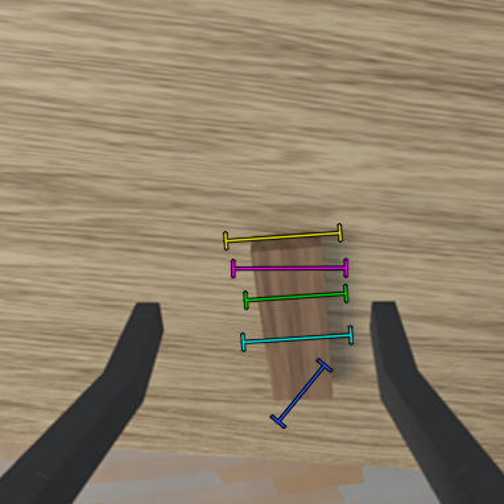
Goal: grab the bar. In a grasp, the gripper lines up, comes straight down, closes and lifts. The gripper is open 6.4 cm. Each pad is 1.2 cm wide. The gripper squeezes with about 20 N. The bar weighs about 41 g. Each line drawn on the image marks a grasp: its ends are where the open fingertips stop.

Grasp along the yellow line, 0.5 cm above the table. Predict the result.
It's held firmly, and lifts cleanly.
